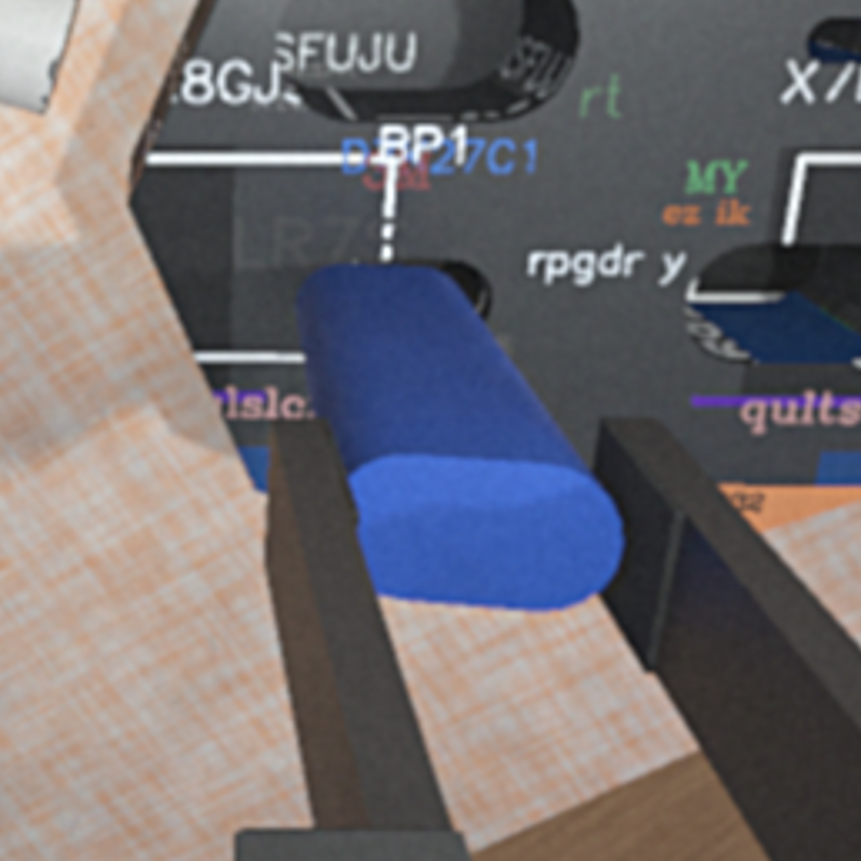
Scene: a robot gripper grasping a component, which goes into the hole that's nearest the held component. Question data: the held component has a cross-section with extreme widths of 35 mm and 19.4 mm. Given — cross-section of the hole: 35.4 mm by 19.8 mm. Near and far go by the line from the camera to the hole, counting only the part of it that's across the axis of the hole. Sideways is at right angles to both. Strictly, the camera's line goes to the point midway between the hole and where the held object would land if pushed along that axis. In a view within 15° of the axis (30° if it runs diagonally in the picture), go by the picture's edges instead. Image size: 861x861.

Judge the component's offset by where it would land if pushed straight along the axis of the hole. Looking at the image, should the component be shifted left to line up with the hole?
No
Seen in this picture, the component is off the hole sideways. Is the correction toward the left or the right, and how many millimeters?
Toward the right, 6.3 mm
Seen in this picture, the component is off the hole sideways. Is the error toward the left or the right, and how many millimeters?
Toward the left, 6.3 mm
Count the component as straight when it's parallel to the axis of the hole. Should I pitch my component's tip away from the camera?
No.
